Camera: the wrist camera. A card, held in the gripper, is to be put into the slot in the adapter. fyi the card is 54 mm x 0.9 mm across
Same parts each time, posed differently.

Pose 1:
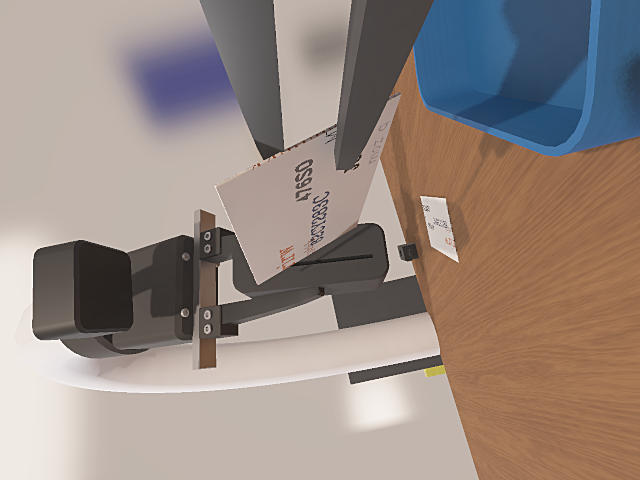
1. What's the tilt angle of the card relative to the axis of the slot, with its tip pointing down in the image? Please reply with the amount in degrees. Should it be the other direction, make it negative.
4.8
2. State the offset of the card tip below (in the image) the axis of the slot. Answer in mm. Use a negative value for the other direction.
0.2
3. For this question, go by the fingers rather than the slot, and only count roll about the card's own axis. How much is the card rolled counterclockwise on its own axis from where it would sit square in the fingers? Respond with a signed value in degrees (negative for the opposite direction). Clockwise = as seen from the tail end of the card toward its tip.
28.0
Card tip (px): (308, 254)

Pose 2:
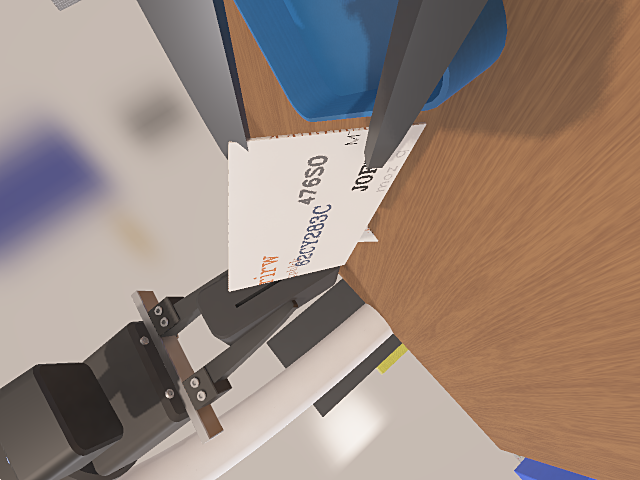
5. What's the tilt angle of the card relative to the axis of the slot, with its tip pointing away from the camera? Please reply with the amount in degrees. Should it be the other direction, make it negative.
-6.3
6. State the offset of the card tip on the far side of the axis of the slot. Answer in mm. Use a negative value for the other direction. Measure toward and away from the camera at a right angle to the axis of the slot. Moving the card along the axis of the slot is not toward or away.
-10.2
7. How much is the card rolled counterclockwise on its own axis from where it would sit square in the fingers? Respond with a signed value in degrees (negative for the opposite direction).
14.1
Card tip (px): (289, 276)

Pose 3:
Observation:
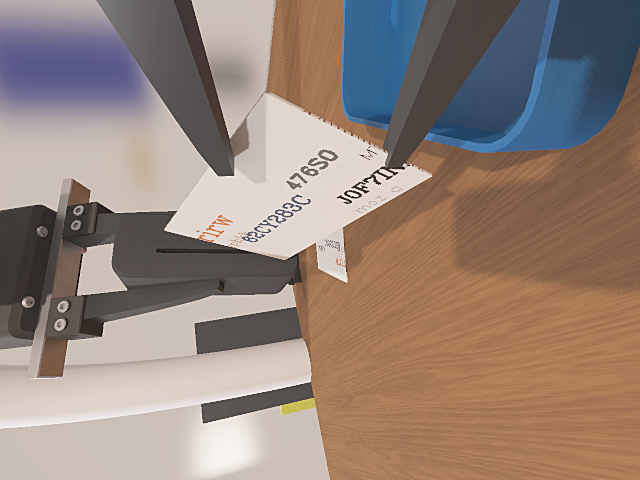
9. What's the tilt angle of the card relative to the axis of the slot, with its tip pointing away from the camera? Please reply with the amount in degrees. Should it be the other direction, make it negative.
-1.7
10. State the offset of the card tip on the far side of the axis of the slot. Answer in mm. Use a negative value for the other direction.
-0.4
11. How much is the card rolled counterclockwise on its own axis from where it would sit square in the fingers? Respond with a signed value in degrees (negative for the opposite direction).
-7.1
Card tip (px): (229, 245)

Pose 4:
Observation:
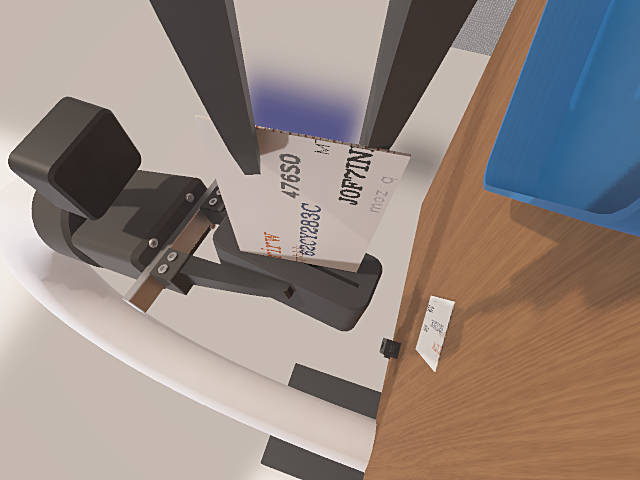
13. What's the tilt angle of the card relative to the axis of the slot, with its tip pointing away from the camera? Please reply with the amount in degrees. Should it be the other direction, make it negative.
4.1
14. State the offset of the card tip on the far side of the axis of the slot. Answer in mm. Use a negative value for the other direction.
-0.6
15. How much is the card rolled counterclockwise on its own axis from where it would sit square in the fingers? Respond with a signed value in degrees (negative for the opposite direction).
-15.1
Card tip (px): (298, 260)

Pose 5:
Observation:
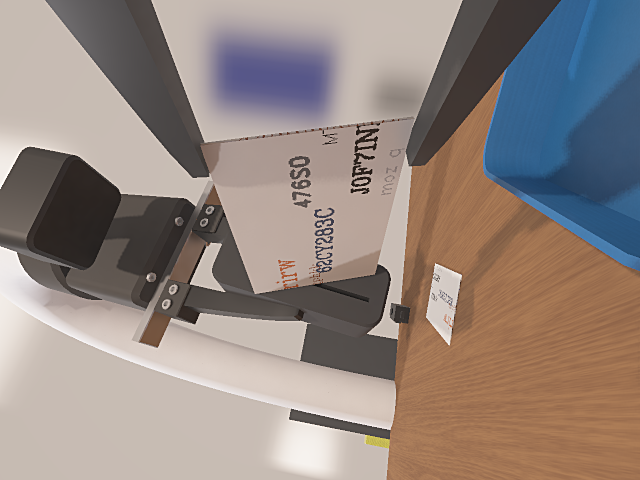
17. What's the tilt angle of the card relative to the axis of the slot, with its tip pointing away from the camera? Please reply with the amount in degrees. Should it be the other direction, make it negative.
-10.6
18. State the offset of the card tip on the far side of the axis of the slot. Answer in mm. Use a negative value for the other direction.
-0.4
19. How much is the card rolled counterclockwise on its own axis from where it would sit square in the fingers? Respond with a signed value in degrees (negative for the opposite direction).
4.4
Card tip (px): (315, 283)

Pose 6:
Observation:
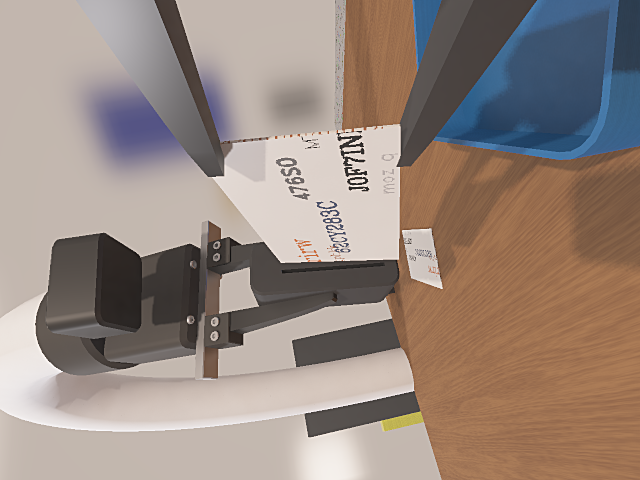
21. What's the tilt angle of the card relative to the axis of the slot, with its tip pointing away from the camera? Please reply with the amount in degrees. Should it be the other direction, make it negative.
3.2
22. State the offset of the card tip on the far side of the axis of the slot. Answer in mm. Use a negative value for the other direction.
-6.5
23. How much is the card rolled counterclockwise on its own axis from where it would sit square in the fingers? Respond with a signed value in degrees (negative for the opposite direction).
-7.7
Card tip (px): (338, 260)

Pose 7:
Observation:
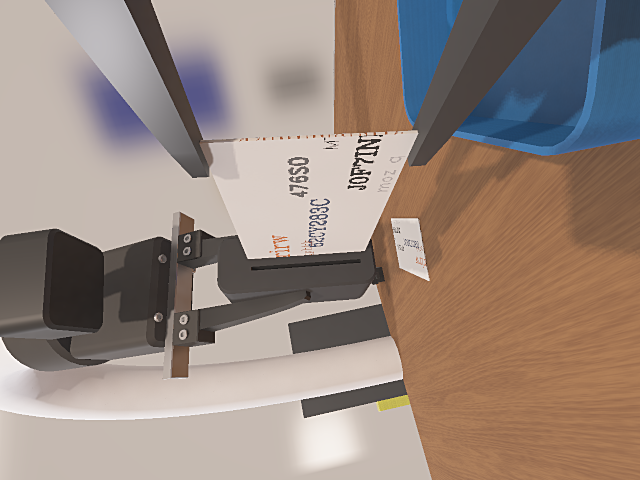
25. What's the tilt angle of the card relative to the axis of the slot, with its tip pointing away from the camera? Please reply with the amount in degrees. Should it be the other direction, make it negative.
0.0
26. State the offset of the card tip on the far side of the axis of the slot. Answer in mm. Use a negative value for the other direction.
0.0
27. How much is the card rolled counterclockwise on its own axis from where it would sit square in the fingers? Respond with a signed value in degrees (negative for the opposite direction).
0.0
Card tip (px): (306, 254)

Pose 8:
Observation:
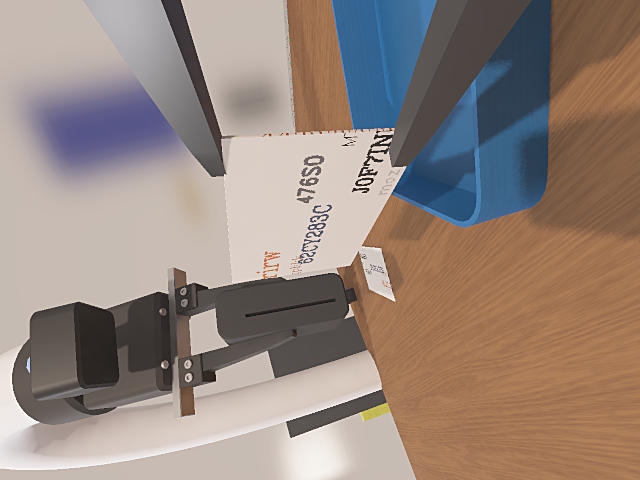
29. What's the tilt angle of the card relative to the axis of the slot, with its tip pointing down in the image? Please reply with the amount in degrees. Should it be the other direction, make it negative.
5.2
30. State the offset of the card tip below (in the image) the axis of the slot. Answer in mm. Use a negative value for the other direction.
0.0
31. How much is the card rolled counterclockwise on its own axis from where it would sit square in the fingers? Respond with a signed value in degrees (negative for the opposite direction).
8.2
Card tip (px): (293, 273)
